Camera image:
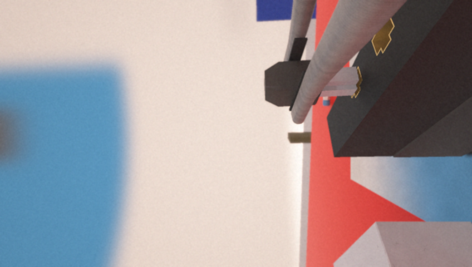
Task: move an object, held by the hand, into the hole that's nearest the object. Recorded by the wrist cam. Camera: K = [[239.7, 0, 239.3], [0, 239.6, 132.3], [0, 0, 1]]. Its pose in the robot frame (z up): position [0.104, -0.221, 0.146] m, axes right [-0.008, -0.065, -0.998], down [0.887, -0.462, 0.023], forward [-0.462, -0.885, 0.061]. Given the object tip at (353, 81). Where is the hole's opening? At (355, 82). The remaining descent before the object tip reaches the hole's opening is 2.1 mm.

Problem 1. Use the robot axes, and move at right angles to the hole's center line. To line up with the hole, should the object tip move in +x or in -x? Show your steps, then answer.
Move down in the image ≈ 0.8 mm, along [0.78, -0.62, 0.00]
Move away from the camera ≈ 2.9 mm, along [-0.62, -0.78, 0.00]
x: 0.8 × 0.78 + 2.9 × -0.62 = -1.2 mm
So: -x
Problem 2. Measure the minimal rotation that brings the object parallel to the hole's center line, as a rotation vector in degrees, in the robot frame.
[-1, -1, 0]
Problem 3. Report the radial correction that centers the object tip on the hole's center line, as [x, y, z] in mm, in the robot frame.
[-1.2, -2.8, 0.0]
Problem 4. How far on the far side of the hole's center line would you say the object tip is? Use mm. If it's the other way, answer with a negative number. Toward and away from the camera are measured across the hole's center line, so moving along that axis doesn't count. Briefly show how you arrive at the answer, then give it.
Tip at (353, 81), hole at (355, 82)
Gap along the axis ≈ 2.1 mm
Pushed straight in, it lands at (357, 81)
Its miss has a component of 2.8 px towards the camera
Scale that way ≈ 0.96 px/mm
Offset = 2.8 / 0.96 = 2.9 mm
So: -2.9
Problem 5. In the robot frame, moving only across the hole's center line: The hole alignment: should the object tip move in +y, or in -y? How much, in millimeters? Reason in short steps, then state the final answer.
Move down in the image ≈ 0.8 mm, along [0.78, -0.62, 0.00]
Move away from the camera ≈ 2.9 mm, along [-0.62, -0.78, 0.00]
y: 0.8 × -0.62 + 2.9 × -0.78 = -2.8 mm
So: -y, 2.8 mm
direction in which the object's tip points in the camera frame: [1.00, -0.04, -0.07]
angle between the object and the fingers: 96°
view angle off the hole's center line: 68°
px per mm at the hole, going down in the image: 2.3
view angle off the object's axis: 69°
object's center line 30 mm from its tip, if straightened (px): (282, 83)
